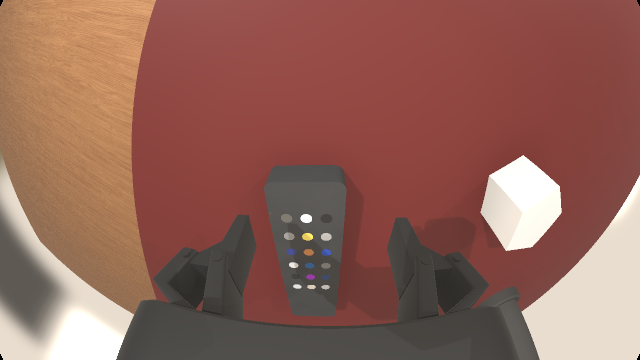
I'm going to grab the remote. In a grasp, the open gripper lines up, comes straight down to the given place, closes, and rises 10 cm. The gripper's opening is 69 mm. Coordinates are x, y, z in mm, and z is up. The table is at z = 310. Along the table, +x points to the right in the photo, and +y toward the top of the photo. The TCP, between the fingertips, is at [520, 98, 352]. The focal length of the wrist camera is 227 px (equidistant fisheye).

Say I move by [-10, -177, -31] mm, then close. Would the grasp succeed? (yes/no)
no

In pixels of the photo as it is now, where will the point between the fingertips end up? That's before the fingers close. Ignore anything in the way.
[312, 317]
